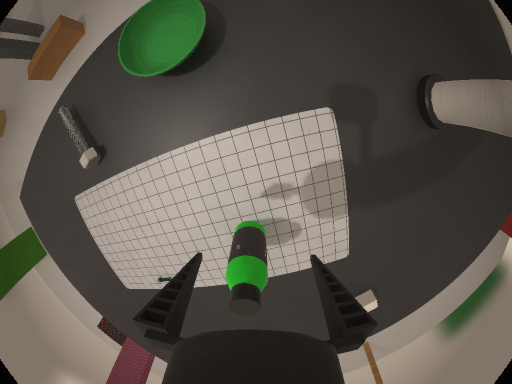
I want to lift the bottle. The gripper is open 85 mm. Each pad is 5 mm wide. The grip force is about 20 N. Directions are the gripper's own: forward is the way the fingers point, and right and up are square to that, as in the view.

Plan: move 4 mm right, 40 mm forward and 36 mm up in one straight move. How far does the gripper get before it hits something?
All the way

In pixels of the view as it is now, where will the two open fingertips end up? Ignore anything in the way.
[214, 195] and [310, 196]

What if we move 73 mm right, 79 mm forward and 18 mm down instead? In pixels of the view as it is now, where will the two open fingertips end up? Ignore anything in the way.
[283, 226] and [348, 225]

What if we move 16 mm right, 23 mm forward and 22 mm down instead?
[227, 259] and [317, 258]

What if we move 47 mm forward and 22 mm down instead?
[216, 243] and [297, 245]

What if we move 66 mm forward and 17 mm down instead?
[219, 230] and [294, 231]

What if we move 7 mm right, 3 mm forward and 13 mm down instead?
[213, 265] and [315, 266]

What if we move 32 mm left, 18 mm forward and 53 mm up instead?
[163, 183] and [271, 184]

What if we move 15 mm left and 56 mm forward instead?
[202, 220] and [284, 222]

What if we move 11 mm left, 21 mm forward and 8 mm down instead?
[197, 246] and [291, 249]
